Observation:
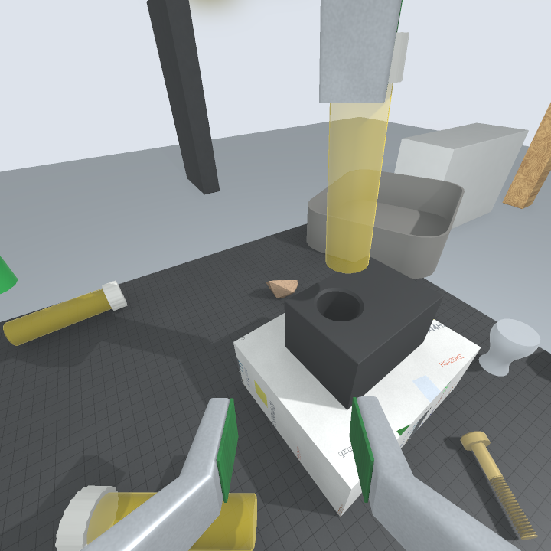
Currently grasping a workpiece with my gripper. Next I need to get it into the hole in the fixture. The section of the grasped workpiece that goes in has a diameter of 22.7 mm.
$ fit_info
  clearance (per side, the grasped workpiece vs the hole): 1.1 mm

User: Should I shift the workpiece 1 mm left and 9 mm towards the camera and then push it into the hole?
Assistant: Not yet. Swing the workpiece's upper end 3° right, pivoting on its tip. Then make that move, and push it straight in.
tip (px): [346, 262]
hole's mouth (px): [338, 303]
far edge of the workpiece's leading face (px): [348, 252]
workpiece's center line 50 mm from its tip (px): [354, 166]
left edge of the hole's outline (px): [316, 300]
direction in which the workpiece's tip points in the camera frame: [0.07, 0.80, 0.60]
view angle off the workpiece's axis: 56°
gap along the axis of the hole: 23 mm
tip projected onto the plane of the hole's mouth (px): [342, 294]
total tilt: 3°
